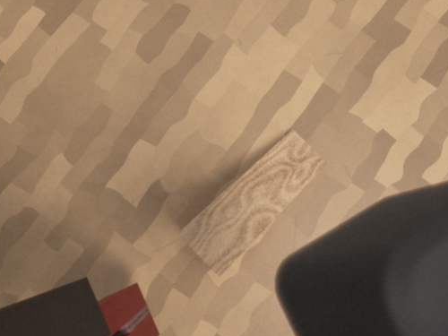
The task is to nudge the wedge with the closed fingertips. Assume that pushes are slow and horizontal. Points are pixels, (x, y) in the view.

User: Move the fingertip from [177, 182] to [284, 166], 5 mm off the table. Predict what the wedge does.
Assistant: It slides, and turns clockwise by about 25° (seen from above).
